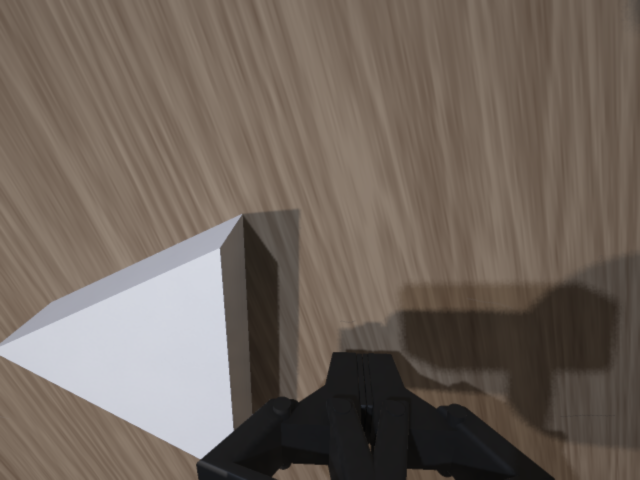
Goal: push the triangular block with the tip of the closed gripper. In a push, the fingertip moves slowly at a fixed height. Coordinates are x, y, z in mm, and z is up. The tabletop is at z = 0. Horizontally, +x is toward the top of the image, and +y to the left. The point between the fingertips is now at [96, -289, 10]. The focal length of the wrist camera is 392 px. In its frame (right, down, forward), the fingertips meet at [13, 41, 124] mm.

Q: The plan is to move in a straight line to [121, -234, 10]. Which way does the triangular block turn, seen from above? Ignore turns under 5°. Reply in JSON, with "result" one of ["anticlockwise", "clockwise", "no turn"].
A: {"result": "anticlockwise"}
